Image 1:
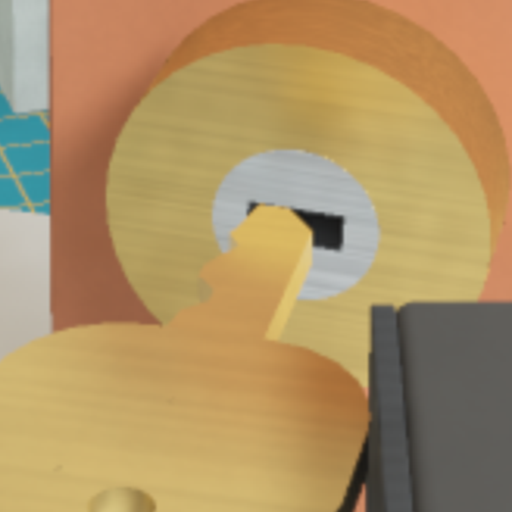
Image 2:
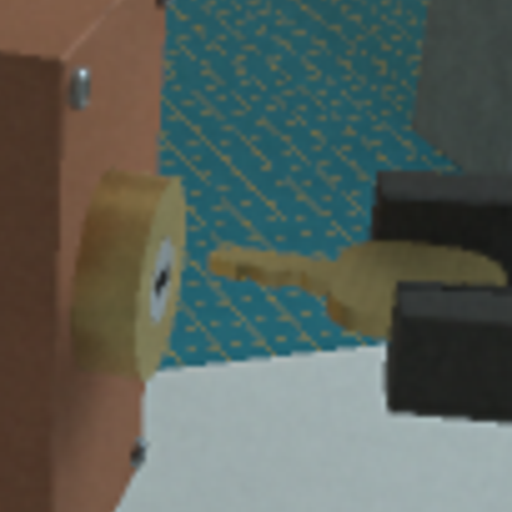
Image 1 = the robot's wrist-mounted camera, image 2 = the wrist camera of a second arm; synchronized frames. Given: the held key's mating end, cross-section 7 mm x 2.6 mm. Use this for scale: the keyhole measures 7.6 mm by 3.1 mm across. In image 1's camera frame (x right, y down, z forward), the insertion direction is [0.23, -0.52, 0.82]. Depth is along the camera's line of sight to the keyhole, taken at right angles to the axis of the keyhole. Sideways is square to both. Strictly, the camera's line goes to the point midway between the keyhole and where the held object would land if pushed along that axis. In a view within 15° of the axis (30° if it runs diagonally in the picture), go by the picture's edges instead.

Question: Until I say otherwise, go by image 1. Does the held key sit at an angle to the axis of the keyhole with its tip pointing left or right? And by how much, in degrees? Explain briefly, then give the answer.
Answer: Tip at (274, 221)
30 mm back along its center line: (160, 454)
If it were straight, that would be at (160, 454)
The difference has a component of 0.0 px left
At about 16.37 px/mm, that's 0.0 / 16.37 = 0.0 mm
Its tail end leans asin(0.0 / 30) = 0° that way
Answer: 0°
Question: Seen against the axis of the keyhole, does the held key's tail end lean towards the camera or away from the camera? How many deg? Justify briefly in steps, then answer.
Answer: Tip at (274, 221)
30 mm back along its center line: (160, 454)
If it were straight, that would be at (160, 454)
The difference has a component of 0.0 px away from the camera
At about 12.82 px/mm, that's 0.0 / 12.82 = 0.0 mm
Its tail end leans asin(0.0 / 30) = 0° that way
Answer: 0°
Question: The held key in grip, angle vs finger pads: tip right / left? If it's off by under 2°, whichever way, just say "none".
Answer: right
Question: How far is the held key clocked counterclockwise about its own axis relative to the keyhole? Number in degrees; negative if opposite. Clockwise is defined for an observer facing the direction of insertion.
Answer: 3
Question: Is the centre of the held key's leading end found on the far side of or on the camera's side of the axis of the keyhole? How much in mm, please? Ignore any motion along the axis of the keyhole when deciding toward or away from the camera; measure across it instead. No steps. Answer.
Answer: camera's side, 3.9 mm
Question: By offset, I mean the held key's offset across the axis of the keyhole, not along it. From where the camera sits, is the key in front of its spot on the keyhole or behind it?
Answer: in front
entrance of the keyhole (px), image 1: (295, 226)
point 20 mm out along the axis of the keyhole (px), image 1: (230, 364)
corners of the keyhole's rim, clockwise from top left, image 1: (248, 200), (344, 216), (342, 251), (246, 236)
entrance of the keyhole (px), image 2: (161, 280)
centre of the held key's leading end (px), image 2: (209, 261)
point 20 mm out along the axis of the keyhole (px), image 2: (292, 300)
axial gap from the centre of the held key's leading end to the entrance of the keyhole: 7.1 mm
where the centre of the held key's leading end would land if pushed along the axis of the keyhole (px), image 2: (162, 254)
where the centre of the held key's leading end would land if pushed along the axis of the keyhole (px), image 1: (295, 177)
